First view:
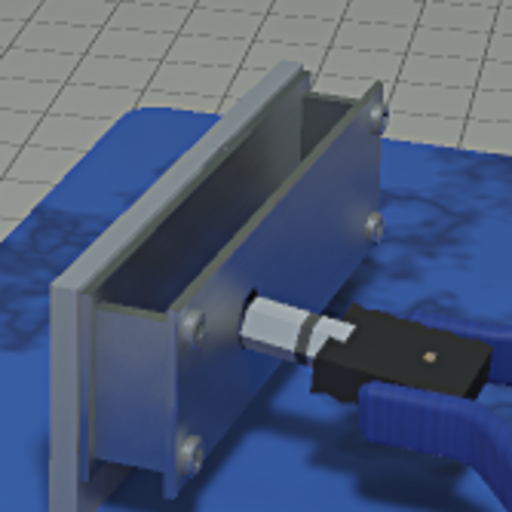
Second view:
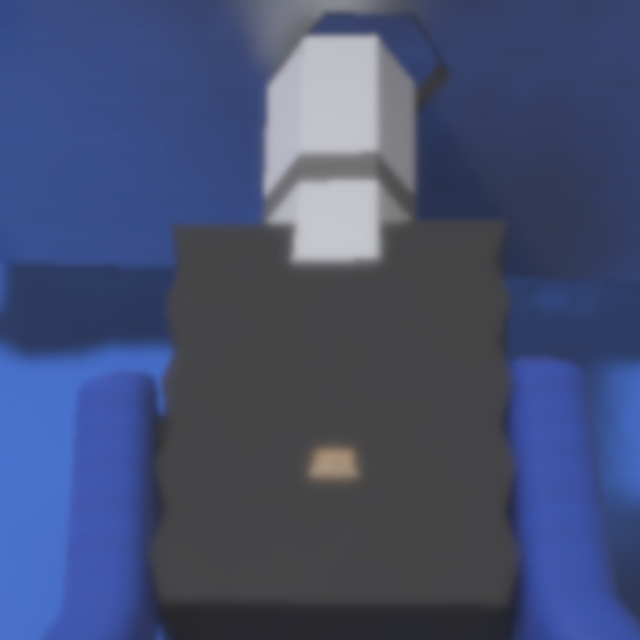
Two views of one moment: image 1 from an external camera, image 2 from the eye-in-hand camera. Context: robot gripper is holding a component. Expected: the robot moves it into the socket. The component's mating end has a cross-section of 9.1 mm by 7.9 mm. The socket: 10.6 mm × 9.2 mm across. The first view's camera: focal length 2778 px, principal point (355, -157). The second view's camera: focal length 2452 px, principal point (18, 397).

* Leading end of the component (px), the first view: (250, 321)
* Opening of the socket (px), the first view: (249, 317)
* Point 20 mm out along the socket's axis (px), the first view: (356, 337)
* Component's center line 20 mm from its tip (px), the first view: (355, 353)
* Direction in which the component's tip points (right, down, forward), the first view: [-0.93, -0.23, 0.29]
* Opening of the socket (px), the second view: (363, 73)
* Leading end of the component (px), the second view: (341, 79)
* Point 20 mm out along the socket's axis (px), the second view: (374, 289)
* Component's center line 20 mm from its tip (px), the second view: (337, 320)
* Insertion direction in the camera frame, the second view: [0.07, -0.72, 0.69]
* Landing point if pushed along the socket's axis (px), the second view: (340, 72)
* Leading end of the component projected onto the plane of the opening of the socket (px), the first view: (246, 320)

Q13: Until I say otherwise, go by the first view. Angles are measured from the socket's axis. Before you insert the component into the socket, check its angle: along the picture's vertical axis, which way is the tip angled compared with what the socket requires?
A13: Up

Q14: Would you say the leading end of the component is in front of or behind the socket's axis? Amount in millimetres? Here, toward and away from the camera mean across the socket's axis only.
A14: 1.3 mm in front

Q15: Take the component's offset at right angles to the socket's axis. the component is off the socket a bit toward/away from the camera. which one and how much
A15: toward, 1.3 mm

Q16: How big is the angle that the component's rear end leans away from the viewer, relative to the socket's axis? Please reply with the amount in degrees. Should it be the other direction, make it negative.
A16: 1

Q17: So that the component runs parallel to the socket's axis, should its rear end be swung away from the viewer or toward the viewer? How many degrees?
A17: 1° toward

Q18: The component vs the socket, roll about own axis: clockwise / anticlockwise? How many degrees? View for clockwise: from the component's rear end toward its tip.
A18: 5° anticlockwise

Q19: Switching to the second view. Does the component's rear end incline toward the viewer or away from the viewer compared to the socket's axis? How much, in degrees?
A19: 6° away

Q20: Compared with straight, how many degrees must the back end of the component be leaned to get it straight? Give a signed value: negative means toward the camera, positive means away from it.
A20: -6°
